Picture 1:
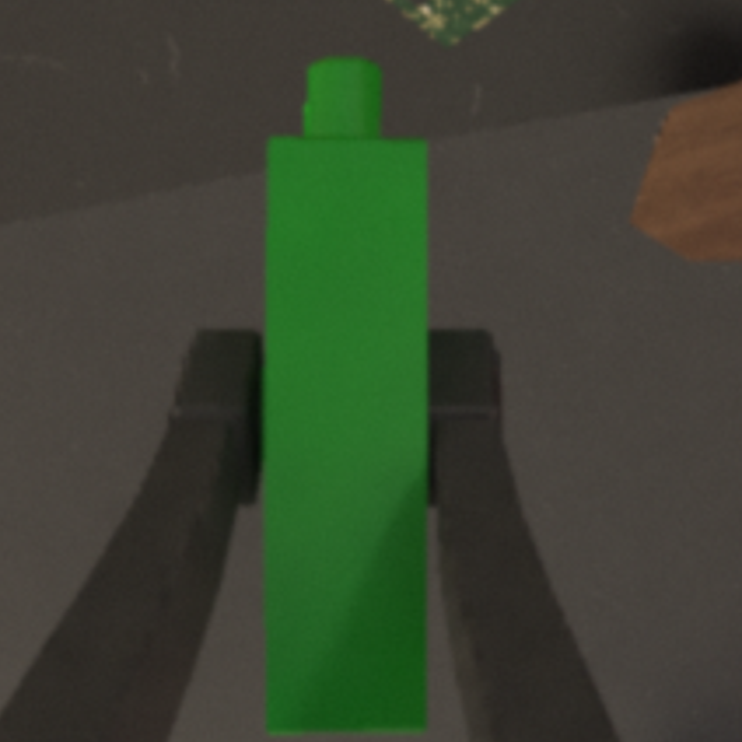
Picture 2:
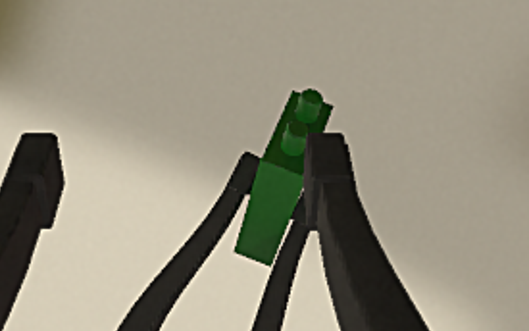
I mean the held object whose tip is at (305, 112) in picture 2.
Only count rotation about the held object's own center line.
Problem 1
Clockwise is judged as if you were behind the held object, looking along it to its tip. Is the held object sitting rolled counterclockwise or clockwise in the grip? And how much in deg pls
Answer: clockwise, 7°
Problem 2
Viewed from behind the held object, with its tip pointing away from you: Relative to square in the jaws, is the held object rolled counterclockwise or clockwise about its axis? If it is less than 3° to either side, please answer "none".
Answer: clockwise
